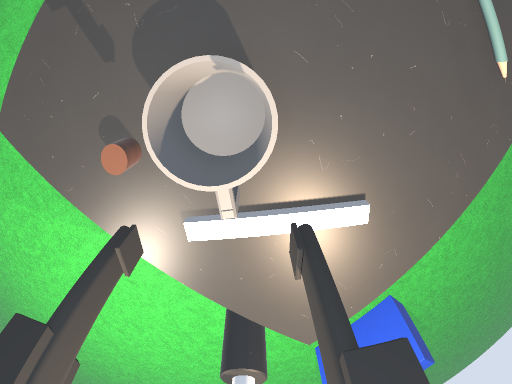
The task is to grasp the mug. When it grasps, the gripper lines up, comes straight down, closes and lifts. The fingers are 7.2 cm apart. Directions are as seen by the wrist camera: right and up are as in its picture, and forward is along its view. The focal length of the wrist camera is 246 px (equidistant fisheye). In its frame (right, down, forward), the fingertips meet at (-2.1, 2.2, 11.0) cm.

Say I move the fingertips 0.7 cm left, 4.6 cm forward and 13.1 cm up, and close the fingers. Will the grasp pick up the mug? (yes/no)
no

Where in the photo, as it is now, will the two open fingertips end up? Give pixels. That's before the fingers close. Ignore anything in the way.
(171, 48) and (267, 41)

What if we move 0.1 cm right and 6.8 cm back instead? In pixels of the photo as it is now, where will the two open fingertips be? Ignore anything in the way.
(37, 280) and (339, 299)

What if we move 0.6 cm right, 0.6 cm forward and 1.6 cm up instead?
(154, 206) and (300, 203)

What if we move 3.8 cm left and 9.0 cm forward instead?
(148, 218) and (228, 217)

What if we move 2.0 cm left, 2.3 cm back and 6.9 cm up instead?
(87, 89) and (244, 67)

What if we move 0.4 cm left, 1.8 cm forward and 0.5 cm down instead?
(148, 240) and (277, 240)

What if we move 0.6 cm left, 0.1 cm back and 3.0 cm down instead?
(134, 294) and (275, 299)

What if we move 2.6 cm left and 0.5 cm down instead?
(100, 244) and (233, 249)

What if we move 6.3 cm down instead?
(154, 345) and (285, 350)
